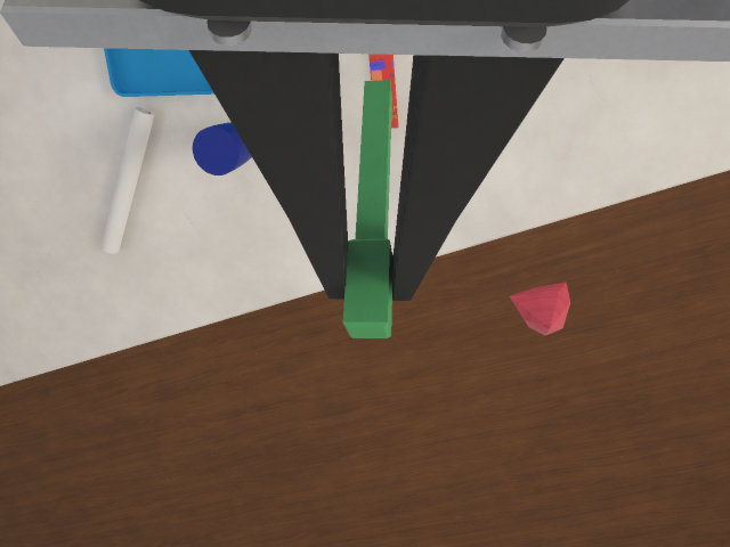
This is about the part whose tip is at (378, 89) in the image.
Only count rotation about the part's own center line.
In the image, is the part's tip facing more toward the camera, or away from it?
away
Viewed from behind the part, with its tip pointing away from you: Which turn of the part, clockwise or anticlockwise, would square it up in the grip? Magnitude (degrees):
clockwise, 7°
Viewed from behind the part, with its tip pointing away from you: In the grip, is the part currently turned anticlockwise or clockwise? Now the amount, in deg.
anticlockwise, 7°
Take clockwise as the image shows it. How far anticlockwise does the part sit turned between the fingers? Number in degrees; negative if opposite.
7
